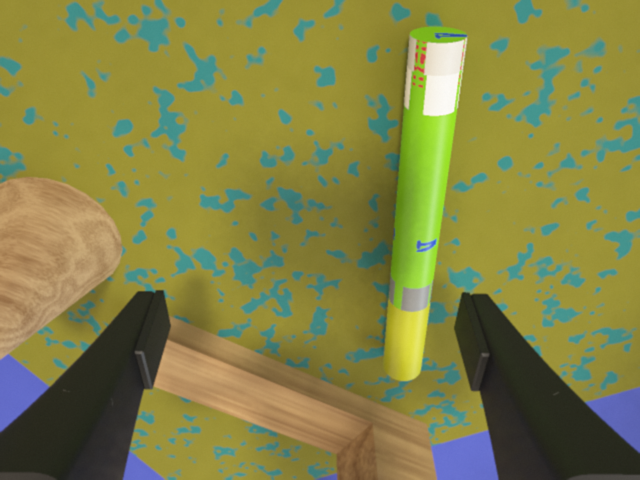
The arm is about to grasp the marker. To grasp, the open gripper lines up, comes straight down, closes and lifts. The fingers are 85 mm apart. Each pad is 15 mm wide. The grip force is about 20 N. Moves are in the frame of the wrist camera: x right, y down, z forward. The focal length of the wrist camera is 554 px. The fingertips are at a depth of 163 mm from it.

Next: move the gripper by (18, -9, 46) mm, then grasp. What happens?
It's held firmly, and lifts cleanly.

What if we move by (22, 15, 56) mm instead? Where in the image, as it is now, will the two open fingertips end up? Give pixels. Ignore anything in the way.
(262, 329) and (477, 330)

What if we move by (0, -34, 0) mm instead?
(167, 190) and (457, 192)
